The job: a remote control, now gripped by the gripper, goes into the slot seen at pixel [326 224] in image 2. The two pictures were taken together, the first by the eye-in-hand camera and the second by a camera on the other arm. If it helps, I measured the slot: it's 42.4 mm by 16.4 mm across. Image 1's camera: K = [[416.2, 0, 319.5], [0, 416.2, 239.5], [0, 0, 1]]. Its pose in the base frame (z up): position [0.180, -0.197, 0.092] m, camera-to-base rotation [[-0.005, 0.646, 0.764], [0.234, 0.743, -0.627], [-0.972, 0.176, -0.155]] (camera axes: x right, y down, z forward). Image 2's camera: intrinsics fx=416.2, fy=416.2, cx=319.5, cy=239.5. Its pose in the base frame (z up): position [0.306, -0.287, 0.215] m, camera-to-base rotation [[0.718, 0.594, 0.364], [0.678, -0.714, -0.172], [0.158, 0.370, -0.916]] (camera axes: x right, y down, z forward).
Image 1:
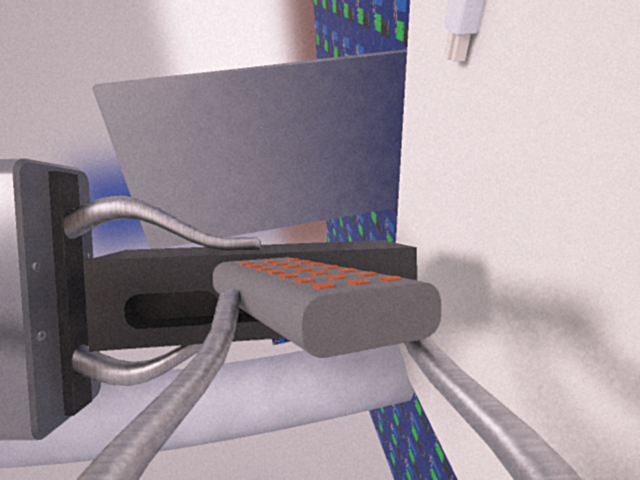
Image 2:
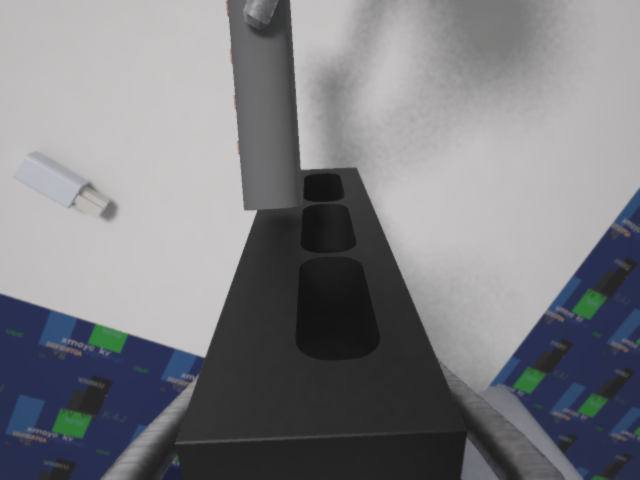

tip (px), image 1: (258, 275)
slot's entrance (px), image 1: (268, 304)
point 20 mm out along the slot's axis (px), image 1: (270, 313)
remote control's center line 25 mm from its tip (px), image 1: (276, 282)
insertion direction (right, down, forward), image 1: [-0.15, -0.06, 0.99]
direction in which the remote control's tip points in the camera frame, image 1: [-0.44, -0.03, 0.90]
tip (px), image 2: (276, 207)
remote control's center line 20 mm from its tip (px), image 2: (272, 140)
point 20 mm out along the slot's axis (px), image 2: (324, 163)
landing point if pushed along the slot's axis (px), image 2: (279, 232)
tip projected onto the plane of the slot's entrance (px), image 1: (258, 273)
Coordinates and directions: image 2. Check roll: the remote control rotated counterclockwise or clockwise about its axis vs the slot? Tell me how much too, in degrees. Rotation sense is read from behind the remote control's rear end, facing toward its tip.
0°
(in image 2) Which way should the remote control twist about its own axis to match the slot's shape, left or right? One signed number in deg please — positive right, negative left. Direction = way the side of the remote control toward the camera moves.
0
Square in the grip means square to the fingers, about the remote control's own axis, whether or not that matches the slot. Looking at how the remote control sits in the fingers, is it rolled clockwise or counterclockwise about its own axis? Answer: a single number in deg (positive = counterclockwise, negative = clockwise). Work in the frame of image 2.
0
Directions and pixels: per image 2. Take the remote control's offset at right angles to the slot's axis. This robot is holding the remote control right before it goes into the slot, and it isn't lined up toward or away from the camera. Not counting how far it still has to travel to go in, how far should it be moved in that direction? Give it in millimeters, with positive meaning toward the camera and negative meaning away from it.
-4.0 mm
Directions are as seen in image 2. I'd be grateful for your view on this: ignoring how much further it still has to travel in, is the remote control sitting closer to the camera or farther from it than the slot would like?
closer
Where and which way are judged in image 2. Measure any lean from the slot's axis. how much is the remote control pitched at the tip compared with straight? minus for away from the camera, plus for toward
+18°
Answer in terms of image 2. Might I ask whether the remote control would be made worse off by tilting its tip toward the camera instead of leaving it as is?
Yes
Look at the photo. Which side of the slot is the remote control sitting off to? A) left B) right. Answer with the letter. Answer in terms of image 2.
A
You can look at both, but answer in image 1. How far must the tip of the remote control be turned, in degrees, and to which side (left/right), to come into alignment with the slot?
17 degrees, right
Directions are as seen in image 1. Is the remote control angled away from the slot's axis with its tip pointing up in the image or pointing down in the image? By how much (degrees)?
1° down
